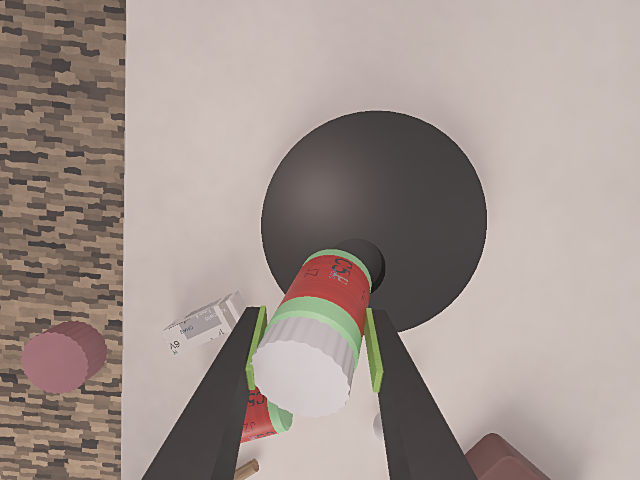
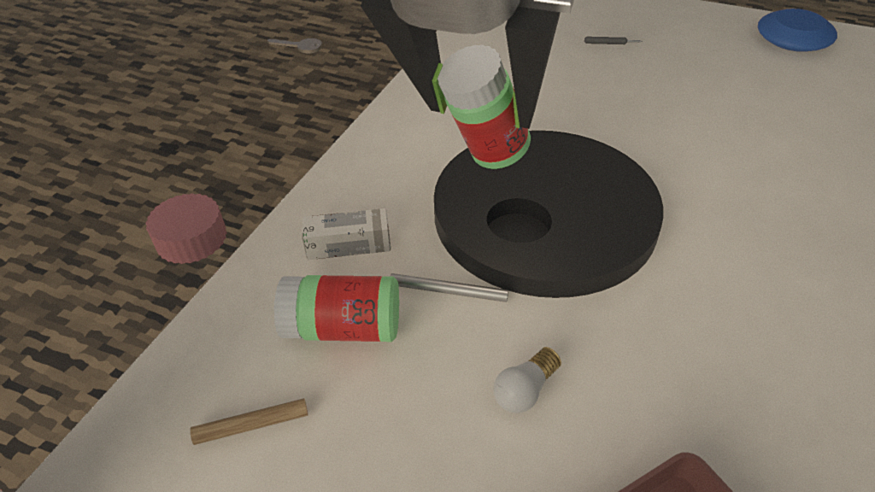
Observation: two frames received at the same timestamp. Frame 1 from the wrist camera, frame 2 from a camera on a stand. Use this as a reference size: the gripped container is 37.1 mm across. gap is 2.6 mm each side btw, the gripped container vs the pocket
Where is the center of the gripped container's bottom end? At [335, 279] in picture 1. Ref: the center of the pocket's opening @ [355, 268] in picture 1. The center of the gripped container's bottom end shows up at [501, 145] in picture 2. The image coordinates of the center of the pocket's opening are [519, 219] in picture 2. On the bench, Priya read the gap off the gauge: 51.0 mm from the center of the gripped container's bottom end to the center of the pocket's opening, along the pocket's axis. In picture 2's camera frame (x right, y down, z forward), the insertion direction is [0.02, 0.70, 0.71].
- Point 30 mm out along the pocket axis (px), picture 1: [360, 280]
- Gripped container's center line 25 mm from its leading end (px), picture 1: [325, 308]
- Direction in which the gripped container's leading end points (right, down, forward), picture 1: [0.24, -0.42, 0.88]
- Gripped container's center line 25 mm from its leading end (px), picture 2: [489, 118]
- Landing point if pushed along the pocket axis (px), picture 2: [497, 208]
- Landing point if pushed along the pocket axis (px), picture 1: [331, 259]
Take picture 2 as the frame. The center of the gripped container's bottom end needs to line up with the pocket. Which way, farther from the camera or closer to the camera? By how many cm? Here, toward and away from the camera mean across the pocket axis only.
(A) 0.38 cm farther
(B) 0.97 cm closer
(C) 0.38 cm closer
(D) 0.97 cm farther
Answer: B
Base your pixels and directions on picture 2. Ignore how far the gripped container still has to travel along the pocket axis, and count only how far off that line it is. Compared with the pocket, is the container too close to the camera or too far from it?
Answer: Too far
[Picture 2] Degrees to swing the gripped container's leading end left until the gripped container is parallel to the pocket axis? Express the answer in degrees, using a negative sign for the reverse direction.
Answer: 17
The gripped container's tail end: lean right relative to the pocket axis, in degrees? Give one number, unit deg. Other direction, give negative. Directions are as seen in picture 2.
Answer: -17
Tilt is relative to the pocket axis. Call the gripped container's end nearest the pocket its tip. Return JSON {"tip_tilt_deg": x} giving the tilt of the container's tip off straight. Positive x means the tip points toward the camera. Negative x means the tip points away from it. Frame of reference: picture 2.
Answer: {"tip_tilt_deg": -14}
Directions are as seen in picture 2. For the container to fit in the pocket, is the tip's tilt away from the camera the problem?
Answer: Yes
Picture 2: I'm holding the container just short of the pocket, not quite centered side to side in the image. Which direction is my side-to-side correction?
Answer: Rightward.
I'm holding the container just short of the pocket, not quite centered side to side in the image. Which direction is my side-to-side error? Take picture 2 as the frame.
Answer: Leftward.
